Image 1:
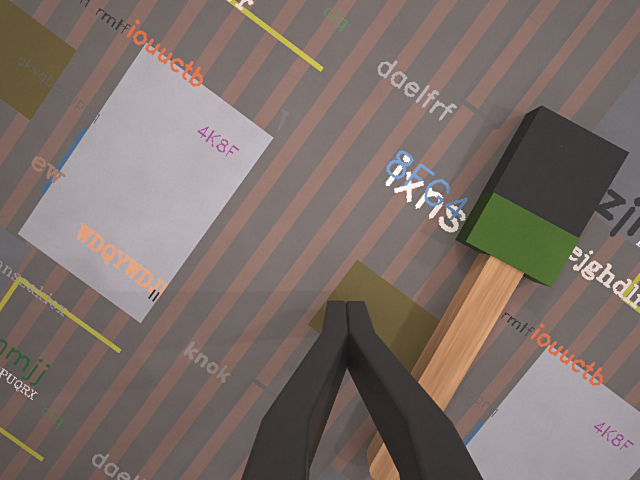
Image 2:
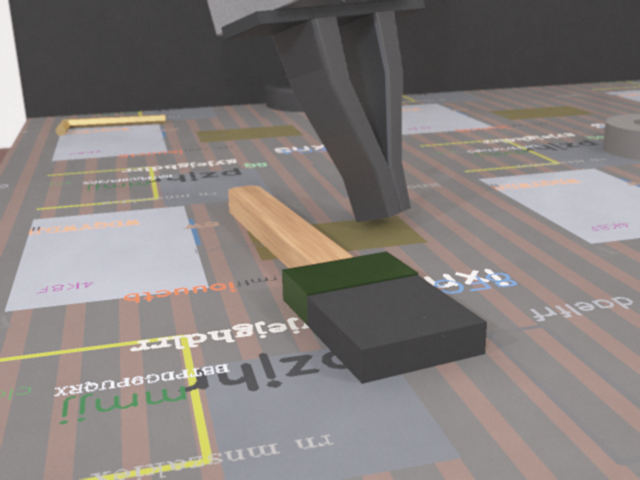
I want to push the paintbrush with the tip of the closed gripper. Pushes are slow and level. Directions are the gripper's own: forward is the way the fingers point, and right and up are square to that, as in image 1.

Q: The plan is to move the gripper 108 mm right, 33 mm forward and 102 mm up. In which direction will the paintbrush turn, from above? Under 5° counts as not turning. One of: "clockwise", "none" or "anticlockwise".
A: clockwise

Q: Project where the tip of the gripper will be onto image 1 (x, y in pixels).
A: [578, 102]

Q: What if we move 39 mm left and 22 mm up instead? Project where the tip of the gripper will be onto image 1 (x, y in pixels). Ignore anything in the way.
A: [265, 278]

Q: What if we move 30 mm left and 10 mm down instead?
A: [285, 335]

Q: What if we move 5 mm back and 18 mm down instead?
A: [344, 355]

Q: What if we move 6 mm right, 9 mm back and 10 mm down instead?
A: [357, 348]

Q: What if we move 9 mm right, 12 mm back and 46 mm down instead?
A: [360, 409]
